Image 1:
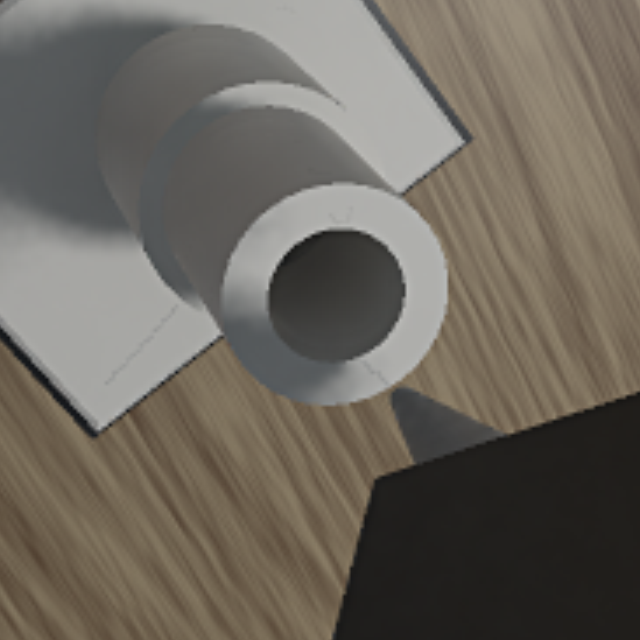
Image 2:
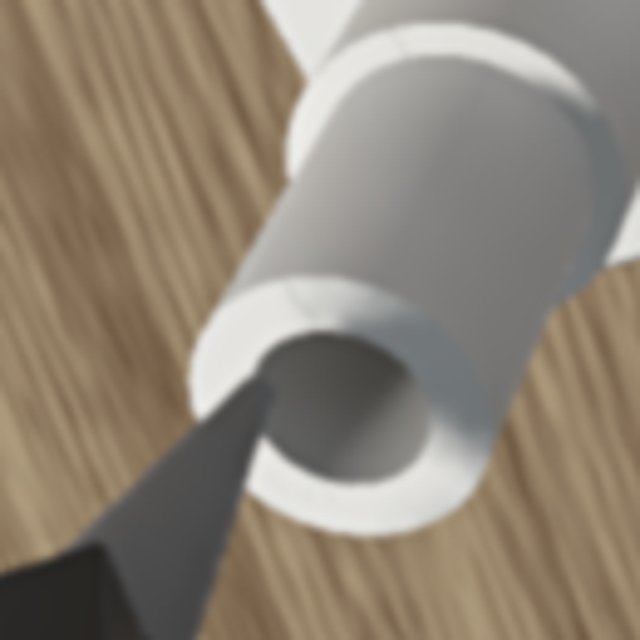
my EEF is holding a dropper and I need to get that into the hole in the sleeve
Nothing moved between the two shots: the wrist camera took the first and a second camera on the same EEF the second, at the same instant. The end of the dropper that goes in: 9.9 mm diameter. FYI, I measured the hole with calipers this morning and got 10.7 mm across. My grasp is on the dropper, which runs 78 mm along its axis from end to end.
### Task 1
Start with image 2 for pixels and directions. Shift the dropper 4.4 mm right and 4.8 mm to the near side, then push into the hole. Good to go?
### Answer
No. That move goes the wrong way. Swing the dropper's rear end 2.4° right, pivoting on its tip. Move the dropper 4.4 mm right and 4.8 mm to the far side. Then push it straight in.
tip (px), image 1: [402, 398]
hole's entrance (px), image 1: [336, 296]
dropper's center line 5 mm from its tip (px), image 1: [424, 422]
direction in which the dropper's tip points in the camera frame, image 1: [-0.39, -0.34, 0.86]
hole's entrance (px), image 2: [338, 409]
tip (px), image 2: [257, 390]
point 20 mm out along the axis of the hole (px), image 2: [228, 630]
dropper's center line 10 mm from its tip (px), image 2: [189, 500]
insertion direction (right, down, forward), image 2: [0.38, -0.61, 0.69]
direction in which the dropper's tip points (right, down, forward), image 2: [0.42, -0.61, 0.68]
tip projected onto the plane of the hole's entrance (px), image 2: [298, 313]
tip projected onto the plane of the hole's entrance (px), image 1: [375, 364]
